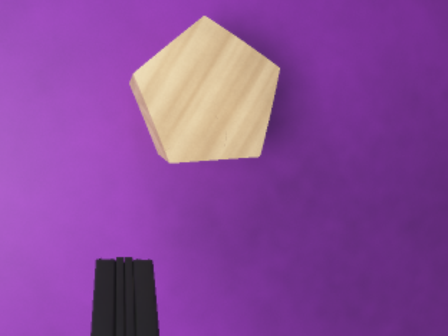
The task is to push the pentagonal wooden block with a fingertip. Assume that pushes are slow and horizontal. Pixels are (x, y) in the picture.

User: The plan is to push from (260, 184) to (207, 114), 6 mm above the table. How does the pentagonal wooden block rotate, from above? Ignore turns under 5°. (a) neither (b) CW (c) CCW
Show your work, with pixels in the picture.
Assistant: In the picture, it goes mostly up.
The center of mass is at (200, 97). Projected to the push's height, it's at (194, 98).
The push's line passes through the center of mass.
Pushing up, through the center of mass, slides it with almost no turn.
Answer: a
